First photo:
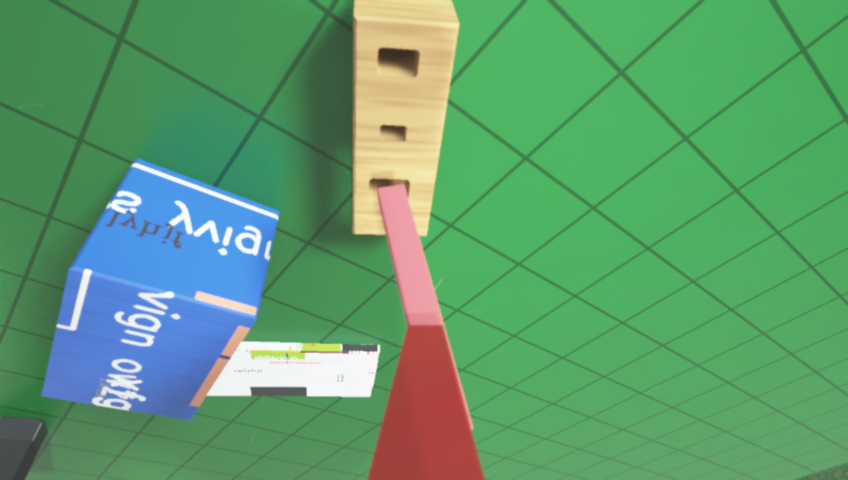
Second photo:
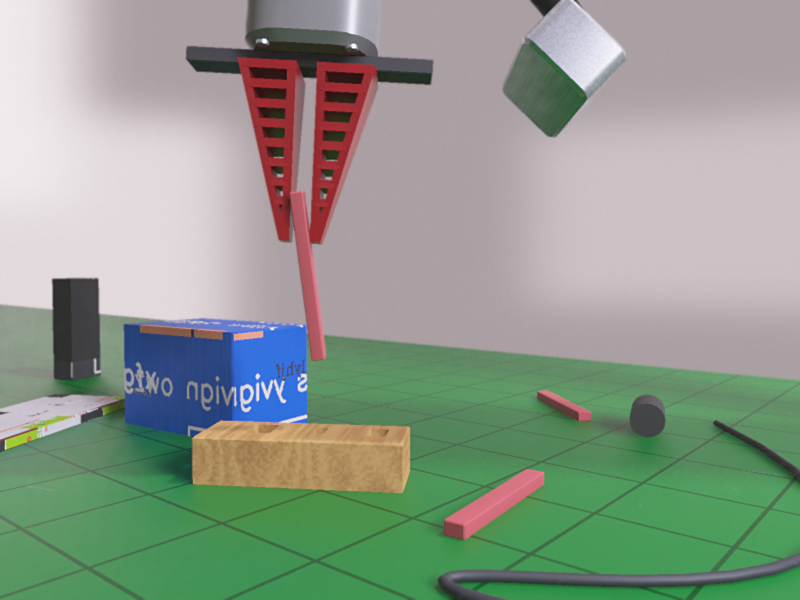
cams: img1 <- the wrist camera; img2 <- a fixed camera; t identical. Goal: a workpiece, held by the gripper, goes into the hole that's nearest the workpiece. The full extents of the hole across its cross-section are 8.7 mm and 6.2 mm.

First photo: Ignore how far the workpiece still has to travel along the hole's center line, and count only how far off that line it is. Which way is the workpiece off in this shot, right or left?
It's off to the left.
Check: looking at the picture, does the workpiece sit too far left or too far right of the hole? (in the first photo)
Too far left
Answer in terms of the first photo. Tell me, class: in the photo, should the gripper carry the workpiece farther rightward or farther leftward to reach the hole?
It should carry it farther rightward.
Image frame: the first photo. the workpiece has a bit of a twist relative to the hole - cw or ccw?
ccw
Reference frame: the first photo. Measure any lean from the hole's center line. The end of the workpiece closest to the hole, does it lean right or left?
It leans left.
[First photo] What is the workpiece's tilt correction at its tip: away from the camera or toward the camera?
The tip needs 6° away from the camera.
